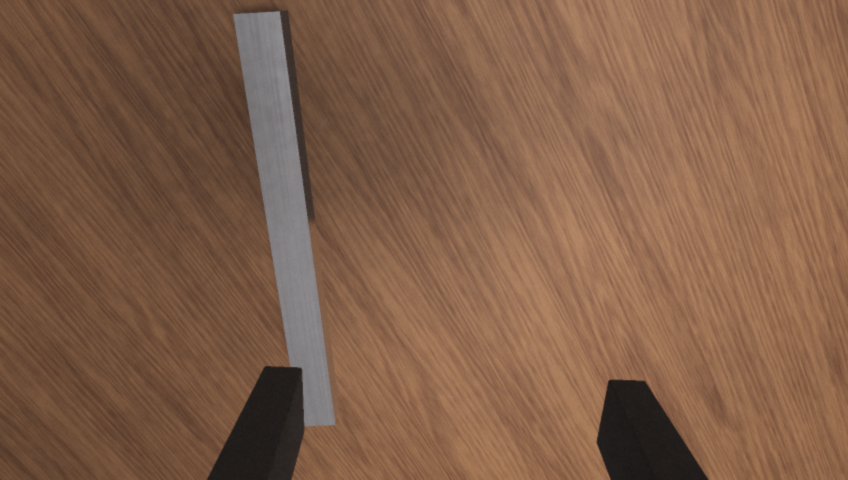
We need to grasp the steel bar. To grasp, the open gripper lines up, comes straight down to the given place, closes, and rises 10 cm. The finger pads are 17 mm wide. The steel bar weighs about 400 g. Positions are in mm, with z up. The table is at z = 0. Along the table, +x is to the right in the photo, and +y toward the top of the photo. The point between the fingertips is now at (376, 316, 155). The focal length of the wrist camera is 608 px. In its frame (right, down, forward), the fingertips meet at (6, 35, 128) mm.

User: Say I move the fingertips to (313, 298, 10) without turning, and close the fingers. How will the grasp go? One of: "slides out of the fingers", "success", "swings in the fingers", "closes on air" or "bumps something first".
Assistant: success

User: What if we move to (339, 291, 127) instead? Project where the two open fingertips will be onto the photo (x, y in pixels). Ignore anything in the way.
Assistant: (191, 413) and (426, 422)

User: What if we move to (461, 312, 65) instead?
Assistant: (594, 248) and (773, 255)
